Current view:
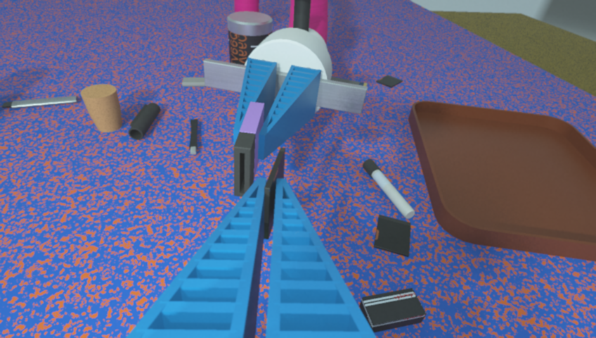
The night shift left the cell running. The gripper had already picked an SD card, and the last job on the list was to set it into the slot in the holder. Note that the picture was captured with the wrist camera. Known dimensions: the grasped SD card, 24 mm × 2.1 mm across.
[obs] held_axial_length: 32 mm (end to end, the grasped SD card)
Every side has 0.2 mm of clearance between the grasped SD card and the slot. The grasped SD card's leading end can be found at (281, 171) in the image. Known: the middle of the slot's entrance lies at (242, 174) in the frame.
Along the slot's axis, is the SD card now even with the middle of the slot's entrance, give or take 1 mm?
No
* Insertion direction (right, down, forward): [0.05, -0.59, 0.81]
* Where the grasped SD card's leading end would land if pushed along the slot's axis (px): (282, 163)
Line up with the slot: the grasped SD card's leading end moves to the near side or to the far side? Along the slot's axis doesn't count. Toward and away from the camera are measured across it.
Far side
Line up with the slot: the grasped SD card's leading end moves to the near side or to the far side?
Far side
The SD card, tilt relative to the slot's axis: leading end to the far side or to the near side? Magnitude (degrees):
Far side, 4 deg
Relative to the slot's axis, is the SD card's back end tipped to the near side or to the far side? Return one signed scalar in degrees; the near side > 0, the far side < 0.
4
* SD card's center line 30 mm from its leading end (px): (267, 211)
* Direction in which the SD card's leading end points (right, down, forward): [0.14, -0.50, 0.85]
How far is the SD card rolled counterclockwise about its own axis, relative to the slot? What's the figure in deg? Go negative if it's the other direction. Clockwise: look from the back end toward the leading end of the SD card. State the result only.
3
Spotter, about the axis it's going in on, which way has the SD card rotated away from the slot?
Counterclockwise
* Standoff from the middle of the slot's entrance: 5.7 mm
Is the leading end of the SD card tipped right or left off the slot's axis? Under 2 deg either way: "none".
Right
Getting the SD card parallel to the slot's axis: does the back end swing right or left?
Right
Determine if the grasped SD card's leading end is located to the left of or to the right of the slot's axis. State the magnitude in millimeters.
Right, 17.7 mm
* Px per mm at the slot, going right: 2.1
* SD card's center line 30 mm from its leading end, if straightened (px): (275, 218)
